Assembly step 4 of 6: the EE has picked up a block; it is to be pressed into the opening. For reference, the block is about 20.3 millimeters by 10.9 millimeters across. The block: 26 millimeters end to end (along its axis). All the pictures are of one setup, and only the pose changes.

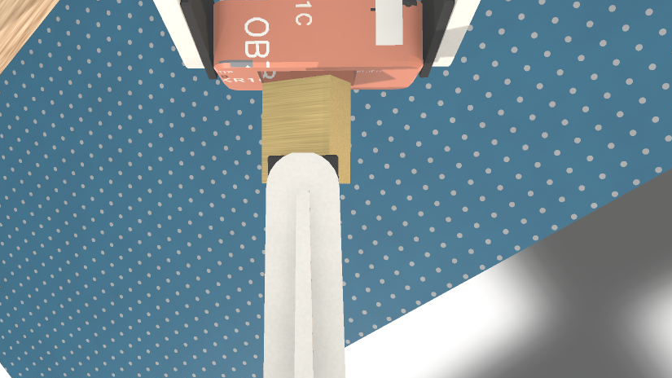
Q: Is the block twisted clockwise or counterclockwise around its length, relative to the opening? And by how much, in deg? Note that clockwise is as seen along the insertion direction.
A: Counterclockwise, 31°

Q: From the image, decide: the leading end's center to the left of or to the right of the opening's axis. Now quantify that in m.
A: Left, 0.0004 m

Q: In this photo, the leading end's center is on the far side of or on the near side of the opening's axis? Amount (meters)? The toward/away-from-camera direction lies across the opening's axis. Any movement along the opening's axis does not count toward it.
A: Far side, 0.0012 m

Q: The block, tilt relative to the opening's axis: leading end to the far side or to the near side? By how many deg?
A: Near side, 3°

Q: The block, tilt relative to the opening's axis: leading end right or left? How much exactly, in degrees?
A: Right, 1°

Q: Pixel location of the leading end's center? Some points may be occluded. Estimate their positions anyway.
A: (306, 82)

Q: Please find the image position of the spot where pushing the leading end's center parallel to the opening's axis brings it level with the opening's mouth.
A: (306, 80)

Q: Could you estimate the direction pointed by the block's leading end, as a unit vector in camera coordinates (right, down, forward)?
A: [0.00, -1.00, -0.02]

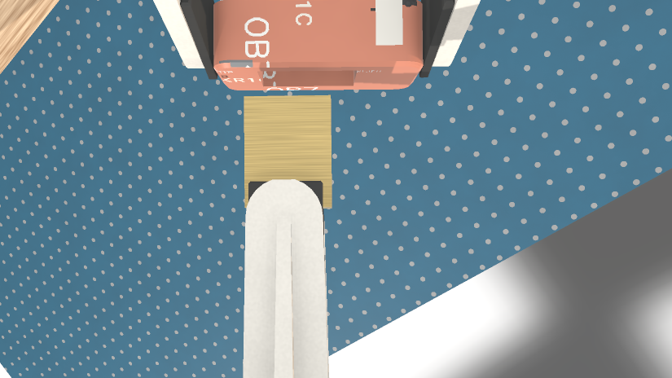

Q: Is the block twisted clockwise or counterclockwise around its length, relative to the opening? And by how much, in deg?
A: Counterclockwise, 1°

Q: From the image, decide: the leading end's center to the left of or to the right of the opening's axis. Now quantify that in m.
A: Left, 0.0047 m

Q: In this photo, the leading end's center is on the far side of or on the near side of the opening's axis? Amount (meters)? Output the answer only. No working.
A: Near side, 0.0078 m

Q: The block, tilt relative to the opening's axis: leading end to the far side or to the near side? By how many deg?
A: 0°

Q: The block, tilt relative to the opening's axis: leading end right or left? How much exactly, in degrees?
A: 0°

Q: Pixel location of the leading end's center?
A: (289, 100)

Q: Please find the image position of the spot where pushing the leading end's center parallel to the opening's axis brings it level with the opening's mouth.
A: (288, 70)

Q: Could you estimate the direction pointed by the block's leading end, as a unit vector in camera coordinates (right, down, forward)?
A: [-0.01, -1.00, 0.02]

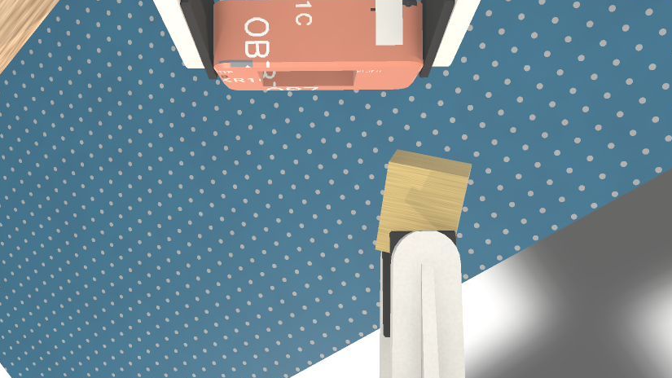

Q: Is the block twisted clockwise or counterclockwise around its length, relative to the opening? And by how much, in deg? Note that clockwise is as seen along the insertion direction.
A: Counterclockwise, 18°

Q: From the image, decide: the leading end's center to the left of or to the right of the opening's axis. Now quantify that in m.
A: Right, 0.0316 m

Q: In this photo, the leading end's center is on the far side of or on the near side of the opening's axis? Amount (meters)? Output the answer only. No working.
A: Far side, 0.0052 m

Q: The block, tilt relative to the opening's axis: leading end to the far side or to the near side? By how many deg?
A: Near side, 27°

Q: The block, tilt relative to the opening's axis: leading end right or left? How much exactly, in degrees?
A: Right, 8°

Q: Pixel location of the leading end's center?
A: (431, 162)

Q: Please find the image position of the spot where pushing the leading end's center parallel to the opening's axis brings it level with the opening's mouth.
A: (429, 80)

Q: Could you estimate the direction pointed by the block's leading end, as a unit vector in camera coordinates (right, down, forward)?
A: [0.10, -0.89, -0.44]

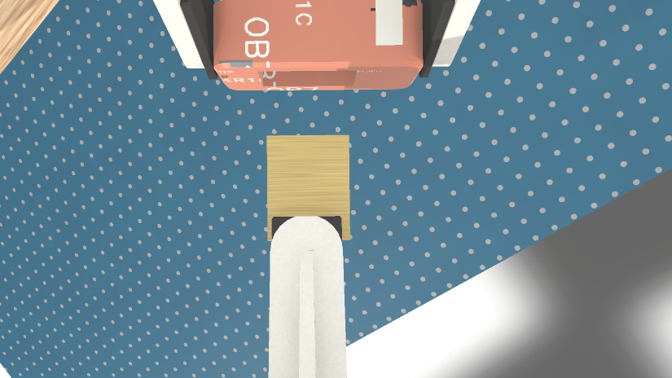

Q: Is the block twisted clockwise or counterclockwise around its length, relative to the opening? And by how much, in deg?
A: 0°

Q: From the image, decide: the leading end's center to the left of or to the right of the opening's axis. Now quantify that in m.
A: 0.0000 m

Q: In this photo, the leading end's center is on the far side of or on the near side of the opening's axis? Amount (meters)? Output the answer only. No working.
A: 0.0000 m

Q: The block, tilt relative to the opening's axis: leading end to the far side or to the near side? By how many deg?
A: 0°

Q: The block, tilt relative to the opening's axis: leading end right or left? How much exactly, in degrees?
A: 0°

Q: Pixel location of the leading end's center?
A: (308, 138)

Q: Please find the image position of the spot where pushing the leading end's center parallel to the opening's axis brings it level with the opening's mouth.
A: (307, 78)

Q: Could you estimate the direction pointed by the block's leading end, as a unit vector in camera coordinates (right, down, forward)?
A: [-0.01, -1.00, 0.02]
